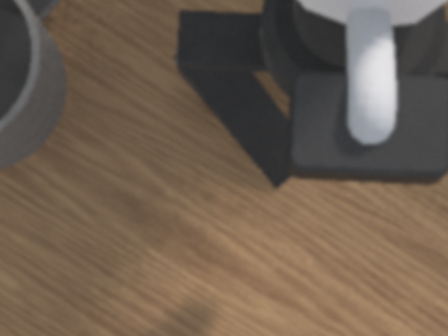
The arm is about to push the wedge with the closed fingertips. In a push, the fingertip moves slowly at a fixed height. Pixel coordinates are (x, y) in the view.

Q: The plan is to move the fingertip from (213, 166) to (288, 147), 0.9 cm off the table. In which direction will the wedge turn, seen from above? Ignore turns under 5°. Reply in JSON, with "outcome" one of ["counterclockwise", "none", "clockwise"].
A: {"outcome": "counterclockwise"}

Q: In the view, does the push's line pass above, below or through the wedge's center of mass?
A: Below it

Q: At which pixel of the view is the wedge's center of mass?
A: (232, 92)

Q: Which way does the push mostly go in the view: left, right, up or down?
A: right
